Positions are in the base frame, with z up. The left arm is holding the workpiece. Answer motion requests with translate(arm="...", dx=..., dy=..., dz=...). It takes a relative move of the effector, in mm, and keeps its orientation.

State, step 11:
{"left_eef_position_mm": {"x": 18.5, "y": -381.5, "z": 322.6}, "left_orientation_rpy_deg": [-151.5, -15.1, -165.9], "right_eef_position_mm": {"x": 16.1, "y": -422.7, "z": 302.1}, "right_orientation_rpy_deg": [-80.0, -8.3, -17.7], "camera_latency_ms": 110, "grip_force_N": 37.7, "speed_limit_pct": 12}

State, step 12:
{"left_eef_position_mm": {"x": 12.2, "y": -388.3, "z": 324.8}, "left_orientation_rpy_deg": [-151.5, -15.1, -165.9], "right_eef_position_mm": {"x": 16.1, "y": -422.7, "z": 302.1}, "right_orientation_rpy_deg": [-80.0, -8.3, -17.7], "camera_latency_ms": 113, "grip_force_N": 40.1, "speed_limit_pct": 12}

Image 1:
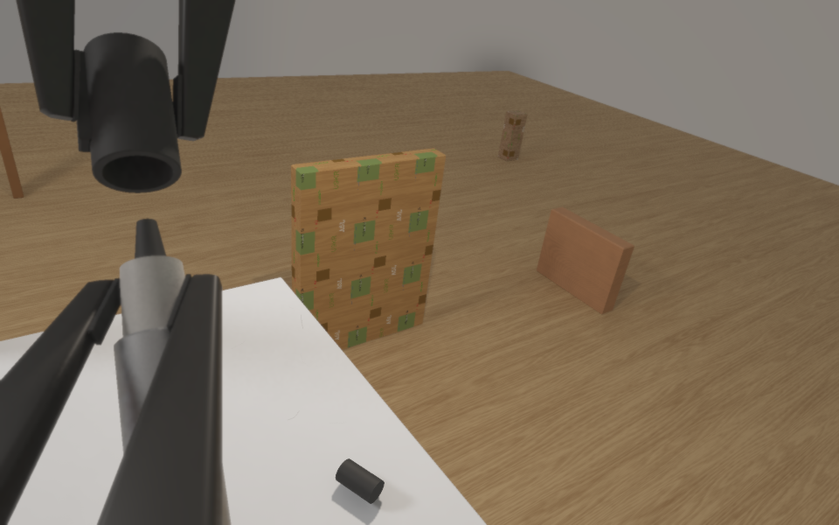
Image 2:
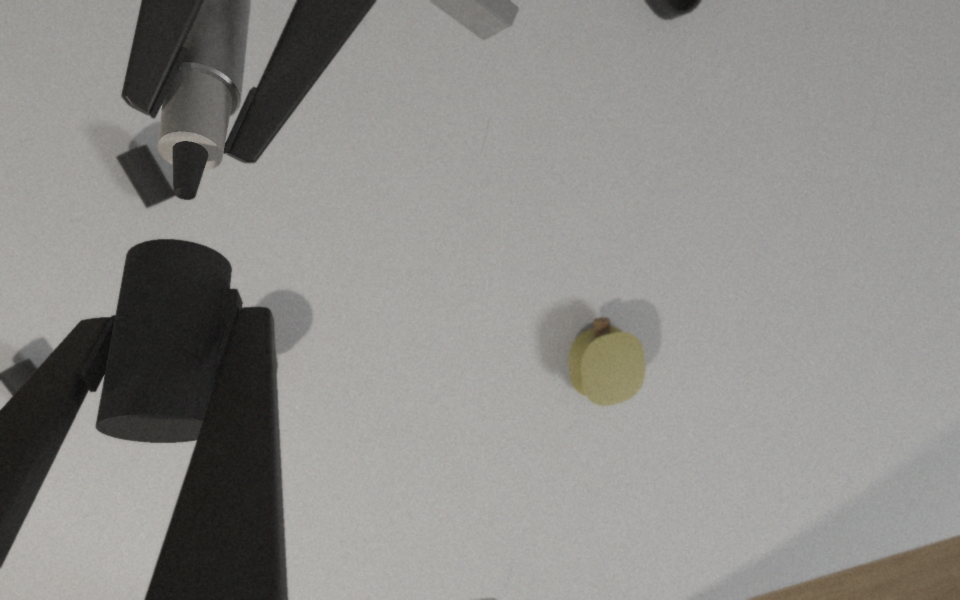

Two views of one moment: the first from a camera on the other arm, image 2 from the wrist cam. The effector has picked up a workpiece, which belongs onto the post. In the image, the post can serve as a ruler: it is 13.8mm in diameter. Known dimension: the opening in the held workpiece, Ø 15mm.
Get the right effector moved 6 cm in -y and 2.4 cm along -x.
translate(arm="right", dx=-24.0, dy=-60.0, dz=0.0)
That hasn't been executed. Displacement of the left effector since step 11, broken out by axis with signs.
{"x": -6.3, "y": -6.8, "z": 2.2}
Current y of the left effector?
-388.3
